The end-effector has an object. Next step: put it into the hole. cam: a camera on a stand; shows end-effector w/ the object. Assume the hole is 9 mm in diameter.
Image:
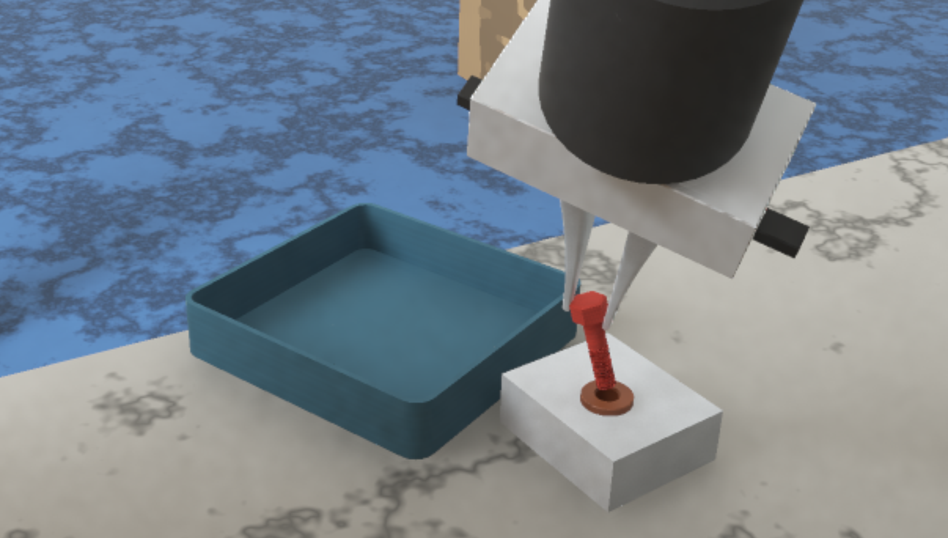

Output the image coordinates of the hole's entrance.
(607,393)
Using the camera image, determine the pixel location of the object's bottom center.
(606,384)
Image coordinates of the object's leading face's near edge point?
(605,390)
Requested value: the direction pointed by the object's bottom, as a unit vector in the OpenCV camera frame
[0.23, 0.89, 0.39]
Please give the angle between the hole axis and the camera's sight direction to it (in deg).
55°
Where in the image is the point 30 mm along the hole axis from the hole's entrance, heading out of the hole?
(614,328)
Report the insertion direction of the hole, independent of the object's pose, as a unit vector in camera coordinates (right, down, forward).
[-0.03, 0.88, 0.47]
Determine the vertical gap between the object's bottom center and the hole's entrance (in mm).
3 mm
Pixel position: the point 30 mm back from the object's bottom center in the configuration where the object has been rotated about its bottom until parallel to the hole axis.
(612,318)
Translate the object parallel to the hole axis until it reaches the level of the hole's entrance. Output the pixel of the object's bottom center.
(605,391)
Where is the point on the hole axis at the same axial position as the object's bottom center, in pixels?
(608,386)
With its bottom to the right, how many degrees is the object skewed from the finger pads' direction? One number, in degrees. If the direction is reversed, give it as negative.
30
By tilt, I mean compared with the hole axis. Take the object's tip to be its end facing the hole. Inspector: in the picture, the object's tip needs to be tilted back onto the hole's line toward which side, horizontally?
Left
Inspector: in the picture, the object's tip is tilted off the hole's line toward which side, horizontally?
Right
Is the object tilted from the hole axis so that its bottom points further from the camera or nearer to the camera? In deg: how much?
Nearer, 2°
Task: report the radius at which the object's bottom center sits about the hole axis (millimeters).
1 mm
